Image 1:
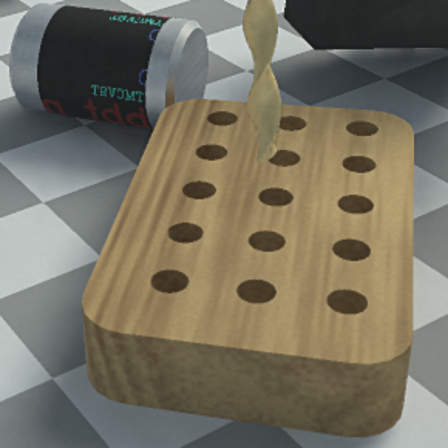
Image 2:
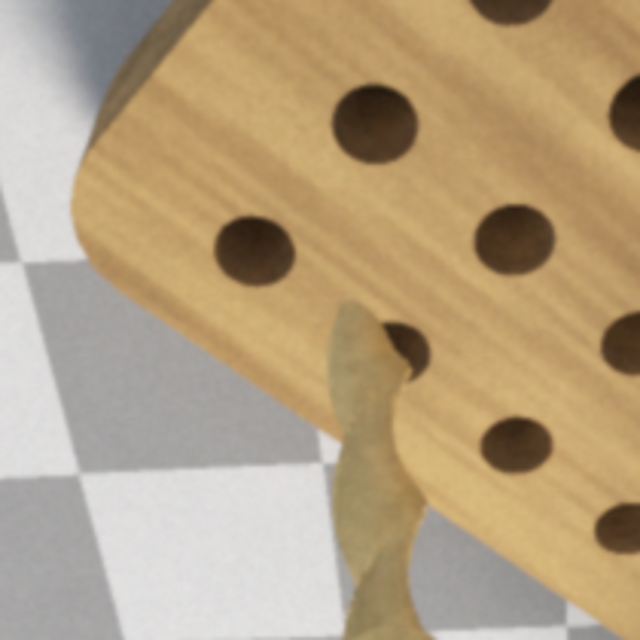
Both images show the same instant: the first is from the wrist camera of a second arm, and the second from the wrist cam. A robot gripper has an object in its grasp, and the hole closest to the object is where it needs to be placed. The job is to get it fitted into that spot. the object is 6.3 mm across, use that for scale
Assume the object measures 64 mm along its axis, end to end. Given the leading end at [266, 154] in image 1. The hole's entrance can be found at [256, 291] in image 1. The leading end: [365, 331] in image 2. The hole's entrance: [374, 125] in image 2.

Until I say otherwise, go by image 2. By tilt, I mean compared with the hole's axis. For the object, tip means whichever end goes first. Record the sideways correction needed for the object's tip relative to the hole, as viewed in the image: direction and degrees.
Right, 4°

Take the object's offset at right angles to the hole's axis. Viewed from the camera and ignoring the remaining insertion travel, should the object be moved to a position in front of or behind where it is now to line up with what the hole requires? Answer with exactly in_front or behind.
in_front

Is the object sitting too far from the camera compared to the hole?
Yes

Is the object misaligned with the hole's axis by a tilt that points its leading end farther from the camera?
yes

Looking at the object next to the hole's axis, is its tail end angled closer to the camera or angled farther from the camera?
closer
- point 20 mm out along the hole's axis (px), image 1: [258, 209]
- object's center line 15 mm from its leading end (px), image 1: [262, 82]
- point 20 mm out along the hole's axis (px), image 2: [368, 236]
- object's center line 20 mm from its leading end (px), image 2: [378, 492]
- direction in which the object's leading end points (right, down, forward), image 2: [-0.08, -0.63, 0.77]
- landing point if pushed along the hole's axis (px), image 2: [375, 138]
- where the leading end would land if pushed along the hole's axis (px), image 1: [261, 289]

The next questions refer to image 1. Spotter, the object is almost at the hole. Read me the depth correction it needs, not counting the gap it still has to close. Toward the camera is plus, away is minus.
+0.8 mm

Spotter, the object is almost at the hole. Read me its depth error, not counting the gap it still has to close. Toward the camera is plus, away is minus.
-0.8 mm
